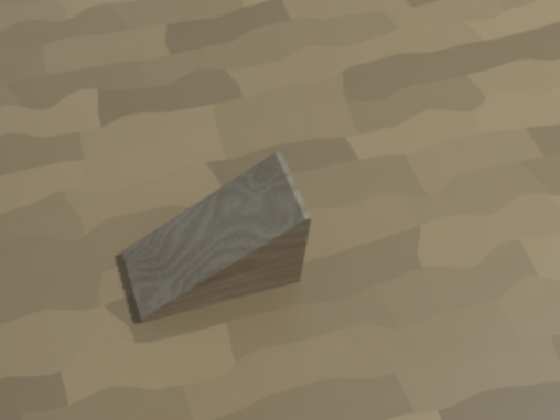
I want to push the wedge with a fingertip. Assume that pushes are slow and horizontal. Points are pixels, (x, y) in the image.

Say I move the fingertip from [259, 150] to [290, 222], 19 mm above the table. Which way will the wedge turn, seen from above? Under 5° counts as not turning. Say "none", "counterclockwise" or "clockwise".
clockwise
